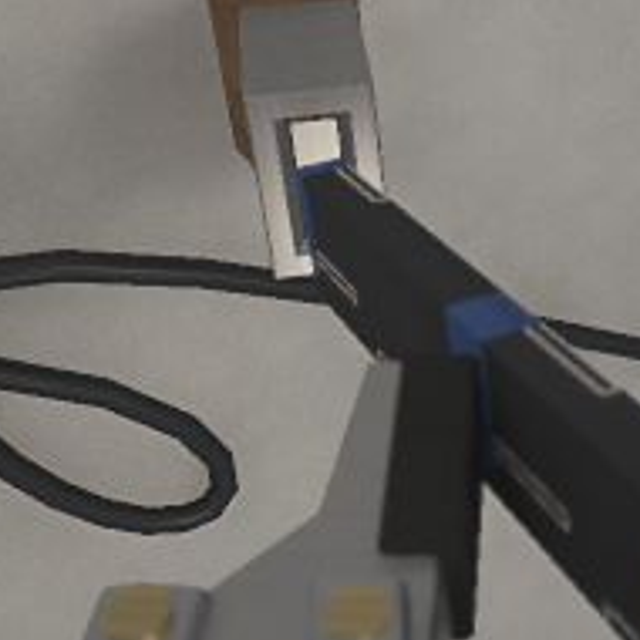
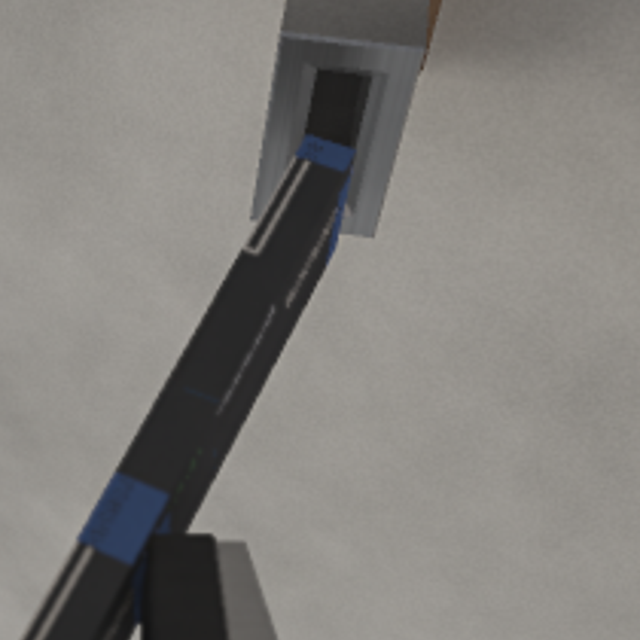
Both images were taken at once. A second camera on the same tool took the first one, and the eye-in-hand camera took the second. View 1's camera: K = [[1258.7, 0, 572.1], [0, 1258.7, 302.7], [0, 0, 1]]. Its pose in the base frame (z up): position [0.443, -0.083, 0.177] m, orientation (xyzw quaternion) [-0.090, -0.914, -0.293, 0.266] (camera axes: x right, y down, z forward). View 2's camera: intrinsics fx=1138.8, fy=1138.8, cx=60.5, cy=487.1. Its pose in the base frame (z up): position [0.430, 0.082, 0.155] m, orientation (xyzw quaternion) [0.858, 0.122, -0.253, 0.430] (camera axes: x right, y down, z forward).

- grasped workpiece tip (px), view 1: [327, 225]
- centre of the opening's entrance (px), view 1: [322, 186]
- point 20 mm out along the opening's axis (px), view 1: [334, 272]
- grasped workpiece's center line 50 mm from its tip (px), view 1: [502, 396]
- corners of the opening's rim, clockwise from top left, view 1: [287, 129], [339, 124], [354, 239], [306, 246]
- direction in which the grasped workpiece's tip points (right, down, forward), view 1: [-0.47, -0.36, 0.81]
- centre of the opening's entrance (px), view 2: [330, 144]
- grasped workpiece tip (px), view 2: [322, 193]
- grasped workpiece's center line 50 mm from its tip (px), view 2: [125, 554]
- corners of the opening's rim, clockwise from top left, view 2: [315, 76], [372, 83], [343, 205], [292, 198]
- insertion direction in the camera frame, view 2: [0.23, -0.78, 0.58]
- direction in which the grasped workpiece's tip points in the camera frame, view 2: [0.47, -0.80, 0.37]
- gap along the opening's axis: 9 mm
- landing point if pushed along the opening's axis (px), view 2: [330, 143]
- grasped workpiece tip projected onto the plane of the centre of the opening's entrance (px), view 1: [322, 187]

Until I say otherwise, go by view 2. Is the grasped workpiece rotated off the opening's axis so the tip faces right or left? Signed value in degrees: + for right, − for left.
16

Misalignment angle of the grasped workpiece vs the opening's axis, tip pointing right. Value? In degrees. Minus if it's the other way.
16

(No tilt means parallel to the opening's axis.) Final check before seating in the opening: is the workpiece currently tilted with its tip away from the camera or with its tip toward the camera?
It is tilted with its tip 10° toward the camera.

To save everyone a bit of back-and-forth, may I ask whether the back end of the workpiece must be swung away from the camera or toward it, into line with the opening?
Toward
